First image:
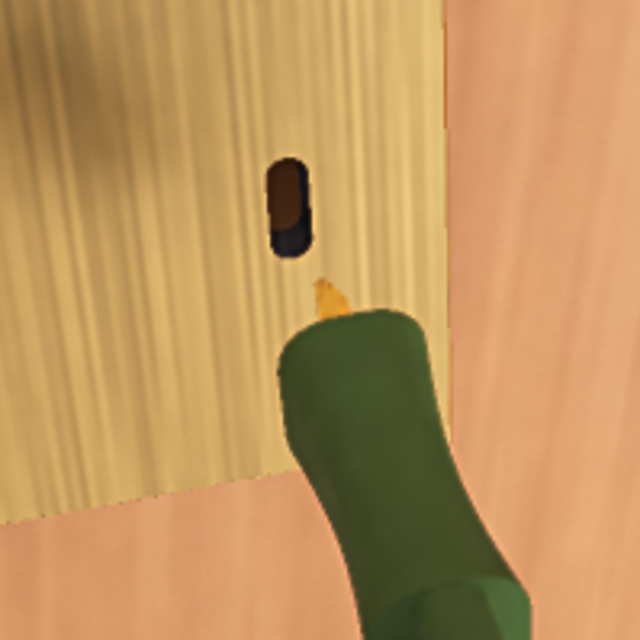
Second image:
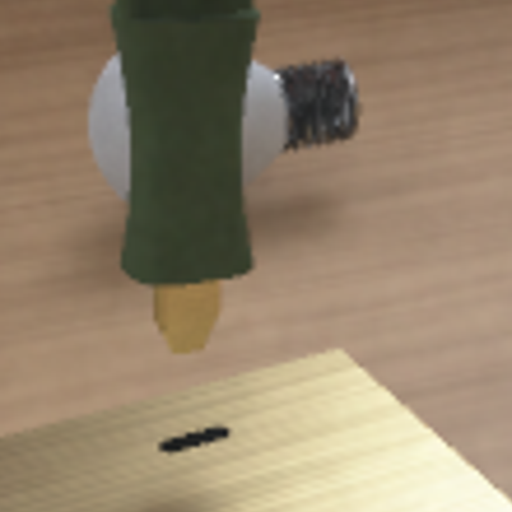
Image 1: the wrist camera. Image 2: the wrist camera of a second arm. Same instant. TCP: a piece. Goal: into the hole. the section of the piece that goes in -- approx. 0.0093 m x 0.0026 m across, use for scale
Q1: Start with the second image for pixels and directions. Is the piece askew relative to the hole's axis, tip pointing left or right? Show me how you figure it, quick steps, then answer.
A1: Tip at (187, 350)
30 mm back along its center line: (185, 108)
If it were straight, that would be at (161, 111)
The difference has a component of 24.9 px right
At about 8.64 px/mm, that's 24.9 / 8.64 = 2.9 mm
Its tail end leans asin(2.9 / 30) = 6° that way, so its tip points left
Answer: left
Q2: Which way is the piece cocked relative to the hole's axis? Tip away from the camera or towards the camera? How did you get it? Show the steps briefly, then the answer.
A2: Tip at (187, 350)
30 mm back along its center line: (185, 108)
If it were straight, that would be at (161, 111)
The difference has a component of 2.1 px away from the camera
At about 2.64 px/mm, that's 2.1 / 2.64 = 0.8 mm
Its tail end leans asin(0.8 / 30) = 2° that way, so its tip points towards the camera
Answer: towards
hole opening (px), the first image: (289, 209)
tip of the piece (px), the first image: (322, 297)
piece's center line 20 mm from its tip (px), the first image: (381, 462)
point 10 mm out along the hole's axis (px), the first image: (314, 272)
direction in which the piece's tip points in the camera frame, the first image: [-0.32, -0.69, 0.65]
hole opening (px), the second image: (195, 439)
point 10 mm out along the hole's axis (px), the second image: (187, 374)
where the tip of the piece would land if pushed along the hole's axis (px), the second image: (197, 439)
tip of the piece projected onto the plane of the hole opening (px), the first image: (288, 212)
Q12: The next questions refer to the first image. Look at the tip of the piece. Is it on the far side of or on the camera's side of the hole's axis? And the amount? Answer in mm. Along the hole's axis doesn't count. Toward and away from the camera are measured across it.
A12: 0.3 mm to the far side
